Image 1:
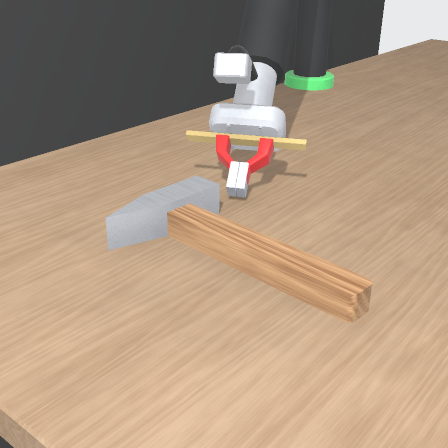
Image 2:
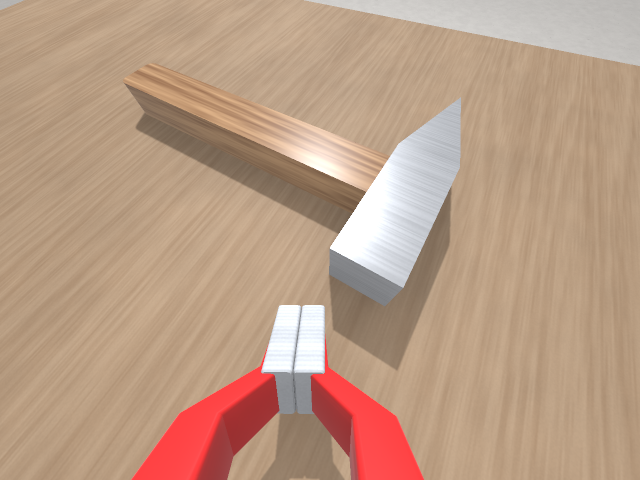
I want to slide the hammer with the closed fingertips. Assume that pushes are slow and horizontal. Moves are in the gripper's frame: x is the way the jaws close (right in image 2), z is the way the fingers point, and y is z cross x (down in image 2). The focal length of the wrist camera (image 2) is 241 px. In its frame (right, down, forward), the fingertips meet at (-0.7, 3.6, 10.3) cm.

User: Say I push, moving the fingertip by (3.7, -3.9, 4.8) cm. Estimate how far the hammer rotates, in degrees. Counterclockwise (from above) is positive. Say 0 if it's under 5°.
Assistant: 0

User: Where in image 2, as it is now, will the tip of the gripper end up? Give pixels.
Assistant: (375, 204)

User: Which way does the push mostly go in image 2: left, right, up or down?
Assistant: up

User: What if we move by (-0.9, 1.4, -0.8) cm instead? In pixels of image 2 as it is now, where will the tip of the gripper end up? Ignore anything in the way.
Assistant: (282, 363)

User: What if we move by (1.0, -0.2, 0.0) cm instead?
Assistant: (325, 320)
